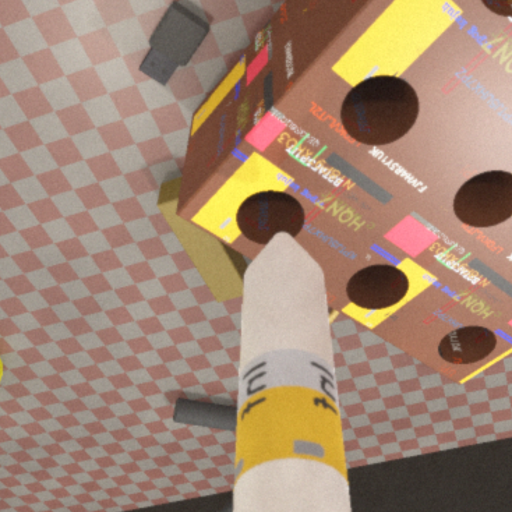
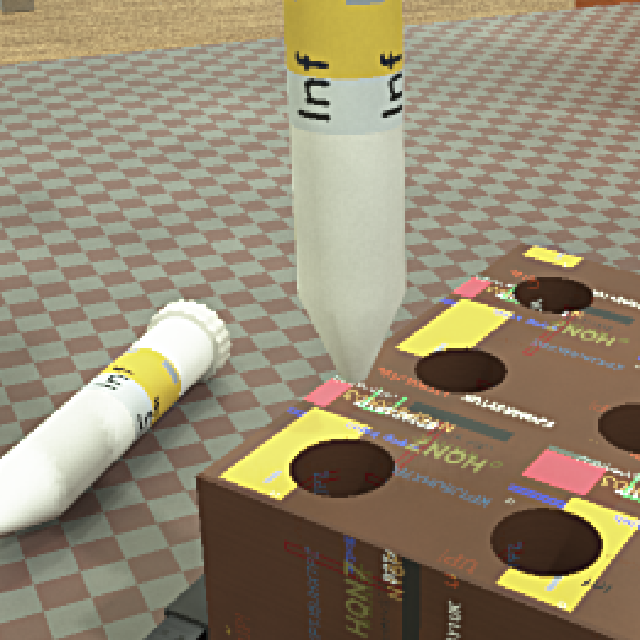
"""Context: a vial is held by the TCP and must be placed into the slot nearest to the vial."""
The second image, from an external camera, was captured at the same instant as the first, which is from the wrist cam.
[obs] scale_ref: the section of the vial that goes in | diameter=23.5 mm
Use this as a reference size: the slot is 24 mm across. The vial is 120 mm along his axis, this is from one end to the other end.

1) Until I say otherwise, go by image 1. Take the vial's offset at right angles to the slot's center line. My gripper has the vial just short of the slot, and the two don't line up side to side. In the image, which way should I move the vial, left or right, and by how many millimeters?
Left, 4 mm

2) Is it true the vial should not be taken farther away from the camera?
No

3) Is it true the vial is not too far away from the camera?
Yes

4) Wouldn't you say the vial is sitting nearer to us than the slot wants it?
Yes

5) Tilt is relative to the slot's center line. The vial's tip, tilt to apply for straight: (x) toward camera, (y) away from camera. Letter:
x
